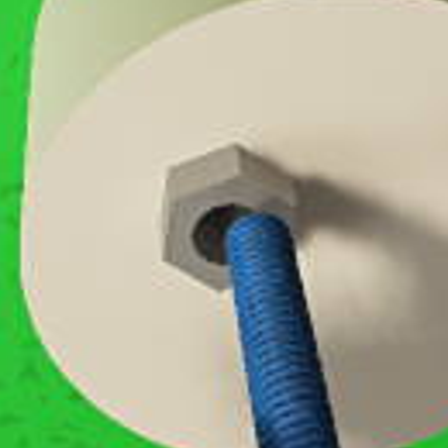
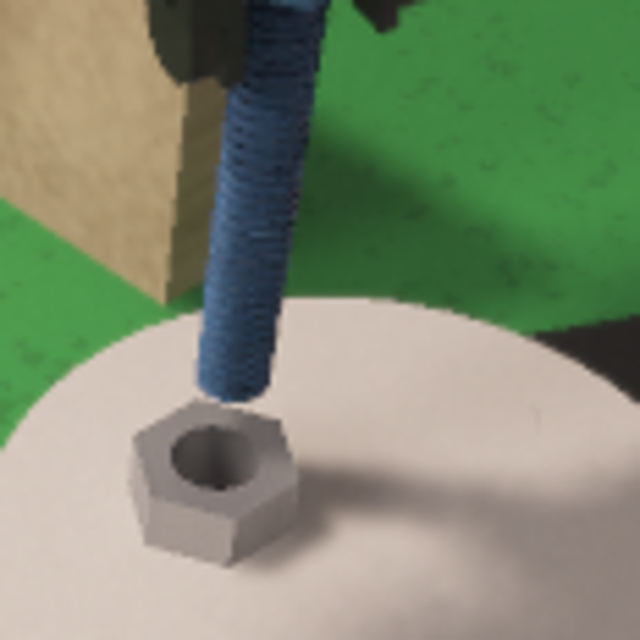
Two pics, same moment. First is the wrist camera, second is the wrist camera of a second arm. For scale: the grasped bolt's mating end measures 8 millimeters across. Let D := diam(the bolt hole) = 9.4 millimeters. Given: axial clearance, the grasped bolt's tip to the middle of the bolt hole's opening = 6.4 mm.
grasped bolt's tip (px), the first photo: (258, 237)
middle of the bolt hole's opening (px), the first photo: (229, 235)
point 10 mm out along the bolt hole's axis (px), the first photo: (237, 285)
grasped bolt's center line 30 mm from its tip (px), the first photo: (292, 416)
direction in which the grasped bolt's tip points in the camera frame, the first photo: [-0.08, -0.57, 0.82]
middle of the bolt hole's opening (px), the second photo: (216, 457)
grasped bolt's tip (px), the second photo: (232, 379)
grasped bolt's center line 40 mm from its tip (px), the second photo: (279, 38)
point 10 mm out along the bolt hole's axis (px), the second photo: (225, 385)
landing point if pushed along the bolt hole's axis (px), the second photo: (226, 425)
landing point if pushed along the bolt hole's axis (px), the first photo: (252, 207)
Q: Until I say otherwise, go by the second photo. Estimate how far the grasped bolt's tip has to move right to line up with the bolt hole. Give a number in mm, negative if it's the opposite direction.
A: -1
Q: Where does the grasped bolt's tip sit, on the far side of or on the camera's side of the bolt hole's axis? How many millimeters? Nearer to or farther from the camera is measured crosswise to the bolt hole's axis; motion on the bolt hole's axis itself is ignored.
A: far side, 5 mm
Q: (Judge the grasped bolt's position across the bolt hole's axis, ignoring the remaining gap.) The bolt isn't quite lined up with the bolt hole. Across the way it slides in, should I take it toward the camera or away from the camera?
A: toward
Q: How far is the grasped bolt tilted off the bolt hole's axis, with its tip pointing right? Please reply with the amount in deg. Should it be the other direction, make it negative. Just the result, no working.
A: 0
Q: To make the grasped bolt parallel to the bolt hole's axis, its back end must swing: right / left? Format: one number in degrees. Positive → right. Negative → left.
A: 0
